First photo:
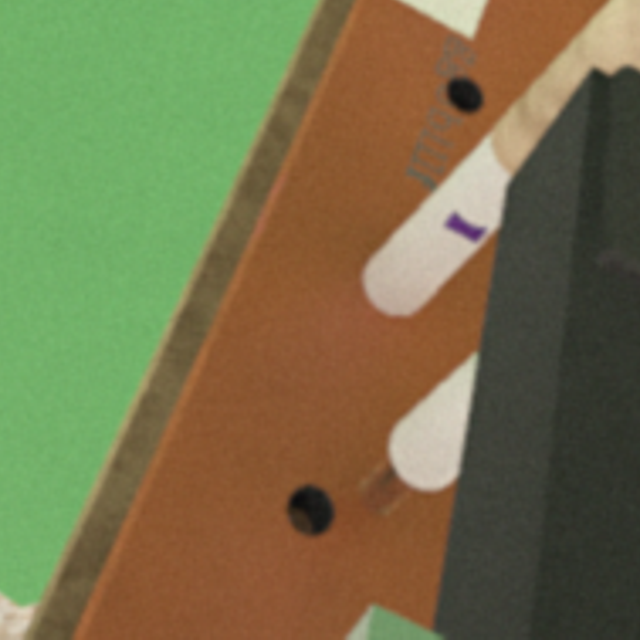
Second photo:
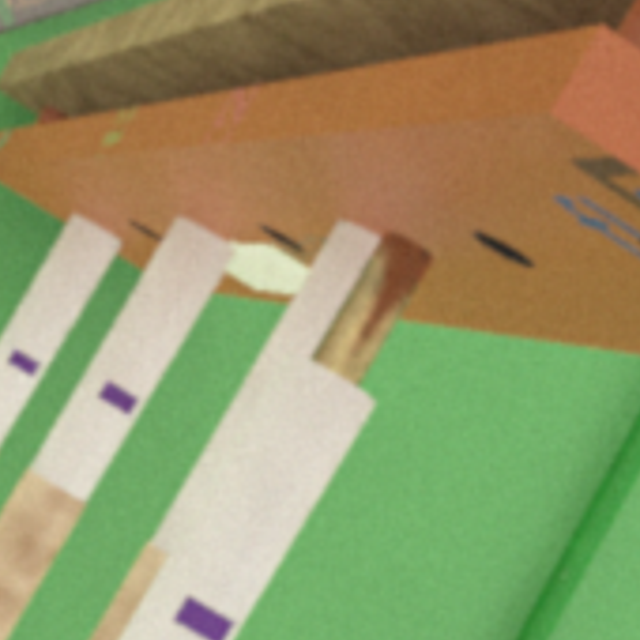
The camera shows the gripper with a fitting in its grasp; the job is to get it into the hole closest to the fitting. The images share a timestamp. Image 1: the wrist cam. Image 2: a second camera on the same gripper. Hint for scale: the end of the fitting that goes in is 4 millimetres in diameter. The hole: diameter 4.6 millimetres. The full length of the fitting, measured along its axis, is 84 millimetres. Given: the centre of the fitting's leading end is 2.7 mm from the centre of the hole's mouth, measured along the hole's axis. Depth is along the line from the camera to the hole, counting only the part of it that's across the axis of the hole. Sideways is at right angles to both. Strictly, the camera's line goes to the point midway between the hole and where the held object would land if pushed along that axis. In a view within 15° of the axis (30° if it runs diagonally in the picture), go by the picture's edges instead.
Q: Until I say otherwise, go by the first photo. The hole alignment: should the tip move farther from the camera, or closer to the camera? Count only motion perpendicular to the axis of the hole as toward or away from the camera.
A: closer
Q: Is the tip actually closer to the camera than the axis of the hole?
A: no
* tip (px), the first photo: (377, 494)
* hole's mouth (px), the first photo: (311, 510)
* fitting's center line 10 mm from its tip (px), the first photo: (420, 455)
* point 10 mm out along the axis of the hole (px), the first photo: (352, 471)
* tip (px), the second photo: (410, 244)
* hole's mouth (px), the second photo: (503, 249)
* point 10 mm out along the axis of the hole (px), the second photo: (430, 372)
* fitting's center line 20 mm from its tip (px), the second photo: (266, 486)
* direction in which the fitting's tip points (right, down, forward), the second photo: [0.51, -0.86, 0.00]
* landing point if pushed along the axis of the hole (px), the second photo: (429, 212)
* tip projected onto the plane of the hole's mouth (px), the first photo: (366, 504)
